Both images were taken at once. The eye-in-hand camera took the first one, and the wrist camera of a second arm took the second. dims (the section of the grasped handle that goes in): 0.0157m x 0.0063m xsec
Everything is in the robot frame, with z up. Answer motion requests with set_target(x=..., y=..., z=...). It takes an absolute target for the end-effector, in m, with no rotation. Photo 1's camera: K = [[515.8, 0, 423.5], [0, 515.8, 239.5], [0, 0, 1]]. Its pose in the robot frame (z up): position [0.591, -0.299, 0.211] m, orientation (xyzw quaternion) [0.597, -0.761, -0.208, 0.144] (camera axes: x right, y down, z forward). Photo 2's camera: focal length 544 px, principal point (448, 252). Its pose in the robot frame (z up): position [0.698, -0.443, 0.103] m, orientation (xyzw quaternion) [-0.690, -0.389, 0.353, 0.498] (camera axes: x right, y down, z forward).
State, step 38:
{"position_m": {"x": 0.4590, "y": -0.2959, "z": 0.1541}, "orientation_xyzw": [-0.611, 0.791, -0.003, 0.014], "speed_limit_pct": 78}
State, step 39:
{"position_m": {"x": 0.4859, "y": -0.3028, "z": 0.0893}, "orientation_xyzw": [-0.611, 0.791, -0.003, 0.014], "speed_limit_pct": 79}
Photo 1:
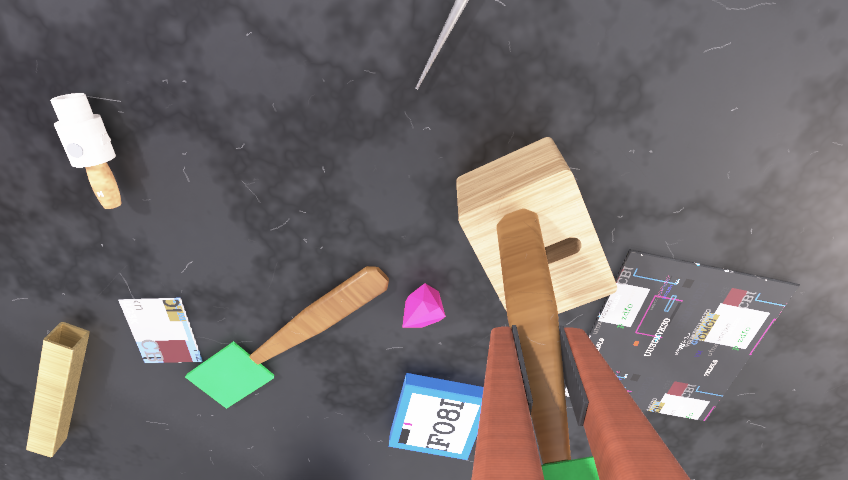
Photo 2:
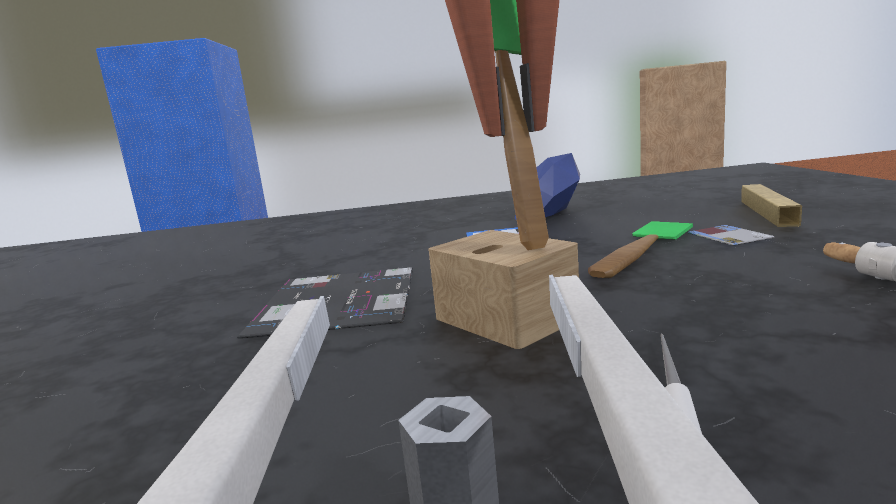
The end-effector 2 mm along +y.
set_target(x=0.4859, y=-0.3008, z=0.0893)
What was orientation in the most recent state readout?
[-0.611, 0.791, -0.003, 0.014]
